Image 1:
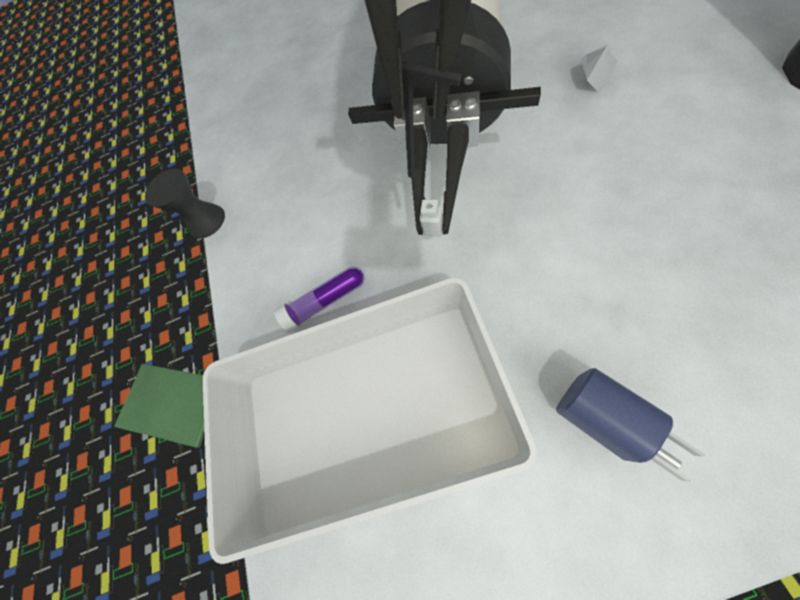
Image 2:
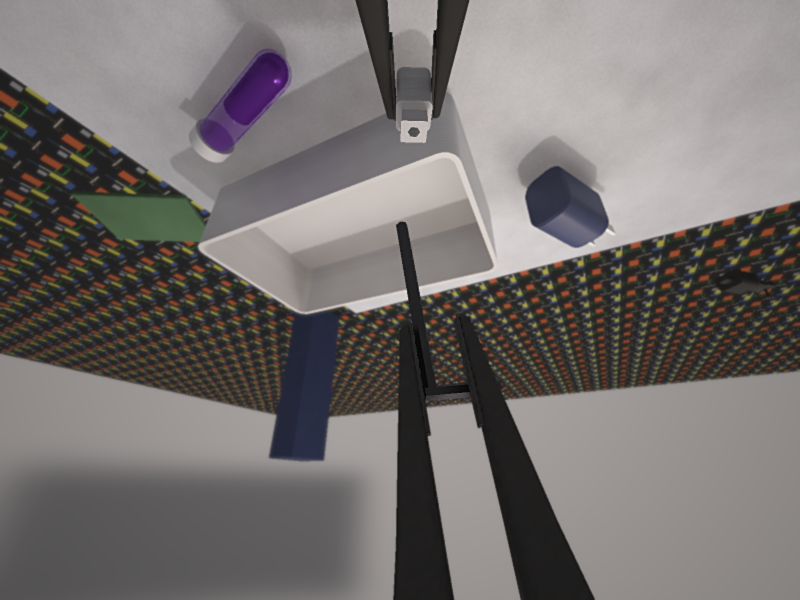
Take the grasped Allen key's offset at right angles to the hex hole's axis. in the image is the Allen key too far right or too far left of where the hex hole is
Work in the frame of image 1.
too far left
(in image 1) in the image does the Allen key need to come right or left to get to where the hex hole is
right
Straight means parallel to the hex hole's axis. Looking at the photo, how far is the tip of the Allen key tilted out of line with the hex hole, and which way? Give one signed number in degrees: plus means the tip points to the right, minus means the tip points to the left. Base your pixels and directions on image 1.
-8°
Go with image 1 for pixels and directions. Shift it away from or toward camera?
Away
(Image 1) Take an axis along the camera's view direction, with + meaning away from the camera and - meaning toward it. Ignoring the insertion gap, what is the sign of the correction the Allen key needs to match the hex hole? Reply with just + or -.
+
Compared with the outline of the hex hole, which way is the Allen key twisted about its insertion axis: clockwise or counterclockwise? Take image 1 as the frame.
It's twisted clockwise.
